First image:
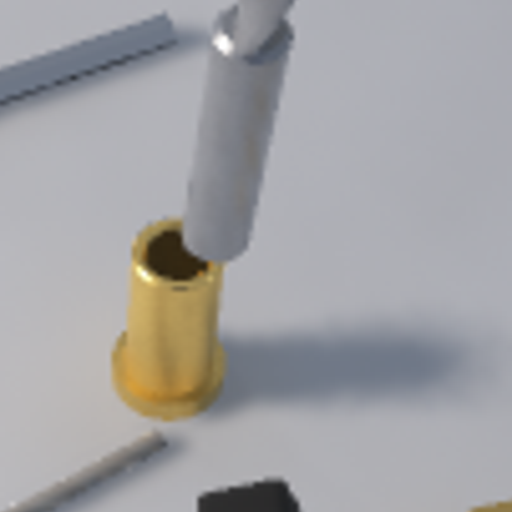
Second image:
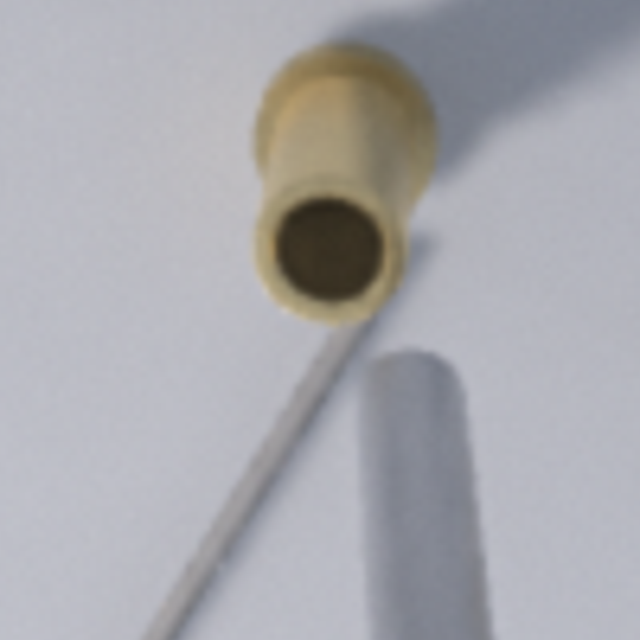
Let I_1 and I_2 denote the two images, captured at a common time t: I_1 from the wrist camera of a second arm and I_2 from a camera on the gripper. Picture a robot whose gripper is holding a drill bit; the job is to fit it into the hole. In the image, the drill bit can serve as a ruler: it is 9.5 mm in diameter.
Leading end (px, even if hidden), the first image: (215, 237)
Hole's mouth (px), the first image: (178, 252)
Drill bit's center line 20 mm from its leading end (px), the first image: (230, 151)
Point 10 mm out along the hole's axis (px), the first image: (182, 206)
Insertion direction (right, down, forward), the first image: [-0.04, 0.58, 0.81]
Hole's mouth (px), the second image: (329, 253)
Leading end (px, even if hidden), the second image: (409, 392)
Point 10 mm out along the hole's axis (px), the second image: (323, 300)
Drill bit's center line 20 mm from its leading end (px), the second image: (421, 527)
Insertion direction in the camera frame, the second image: [0.00, -0.61, 0.80]
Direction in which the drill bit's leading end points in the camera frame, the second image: [-0.08, -0.69, 0.72]
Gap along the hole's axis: 13.9 mm
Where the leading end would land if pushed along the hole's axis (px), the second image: (414, 324)
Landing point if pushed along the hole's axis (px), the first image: (208, 300)
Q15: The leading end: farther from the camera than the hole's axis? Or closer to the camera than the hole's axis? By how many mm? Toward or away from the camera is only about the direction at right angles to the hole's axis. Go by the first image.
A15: 8.6 mm closer
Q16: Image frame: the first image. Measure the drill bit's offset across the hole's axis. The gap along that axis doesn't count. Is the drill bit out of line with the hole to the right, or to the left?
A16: right
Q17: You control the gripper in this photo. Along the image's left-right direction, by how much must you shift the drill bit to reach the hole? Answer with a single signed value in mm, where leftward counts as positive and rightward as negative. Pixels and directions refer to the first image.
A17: +4.9 mm
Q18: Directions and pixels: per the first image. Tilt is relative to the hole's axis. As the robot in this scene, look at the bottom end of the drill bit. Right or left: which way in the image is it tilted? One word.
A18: left
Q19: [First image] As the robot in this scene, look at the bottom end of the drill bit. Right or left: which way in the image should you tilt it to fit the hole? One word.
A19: right
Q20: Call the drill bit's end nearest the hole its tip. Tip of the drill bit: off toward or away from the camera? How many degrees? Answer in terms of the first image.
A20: Away, 7°
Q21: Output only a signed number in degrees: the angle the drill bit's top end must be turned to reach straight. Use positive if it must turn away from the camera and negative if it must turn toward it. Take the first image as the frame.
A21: 7
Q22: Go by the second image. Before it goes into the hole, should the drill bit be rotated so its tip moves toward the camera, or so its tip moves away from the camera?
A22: It should be rotated so its tip moves away from the camera.
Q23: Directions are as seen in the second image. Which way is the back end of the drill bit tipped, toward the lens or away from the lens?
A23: Away from the lens
